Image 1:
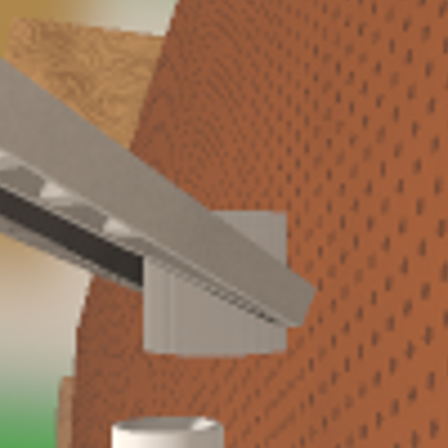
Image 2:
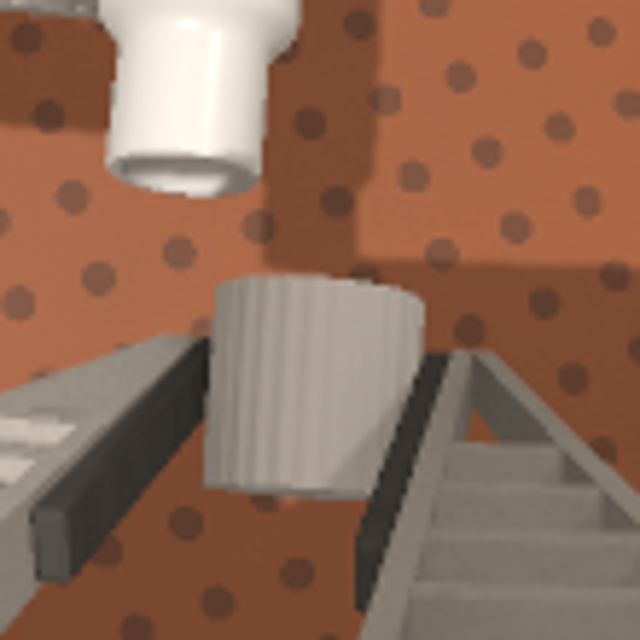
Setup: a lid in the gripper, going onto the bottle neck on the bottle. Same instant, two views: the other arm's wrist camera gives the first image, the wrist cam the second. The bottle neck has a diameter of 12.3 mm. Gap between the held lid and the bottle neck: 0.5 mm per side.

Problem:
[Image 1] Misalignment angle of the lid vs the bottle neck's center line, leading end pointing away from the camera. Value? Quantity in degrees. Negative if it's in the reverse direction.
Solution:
0.9

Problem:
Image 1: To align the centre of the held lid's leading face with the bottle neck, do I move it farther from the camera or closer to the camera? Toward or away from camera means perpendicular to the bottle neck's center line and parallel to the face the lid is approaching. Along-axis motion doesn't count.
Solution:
closer

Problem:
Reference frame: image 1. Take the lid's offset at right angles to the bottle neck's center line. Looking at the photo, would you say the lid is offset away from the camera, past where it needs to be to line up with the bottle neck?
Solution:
Yes

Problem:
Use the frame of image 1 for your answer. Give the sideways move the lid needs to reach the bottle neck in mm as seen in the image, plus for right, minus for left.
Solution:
-5.6 mm
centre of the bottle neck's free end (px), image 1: [167, 424]
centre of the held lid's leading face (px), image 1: [214, 348]
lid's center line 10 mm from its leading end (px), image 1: [214, 265]
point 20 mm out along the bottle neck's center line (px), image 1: [164, 239]
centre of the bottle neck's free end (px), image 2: [182, 176]
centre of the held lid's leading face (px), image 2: [319, 297]
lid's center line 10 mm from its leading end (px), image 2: [312, 416]
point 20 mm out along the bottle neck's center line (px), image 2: [163, 431]
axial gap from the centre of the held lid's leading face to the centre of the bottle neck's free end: 7.1 mm
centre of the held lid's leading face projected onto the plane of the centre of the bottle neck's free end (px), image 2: [323, 216]
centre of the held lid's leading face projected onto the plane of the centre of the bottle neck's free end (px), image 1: [215, 406]
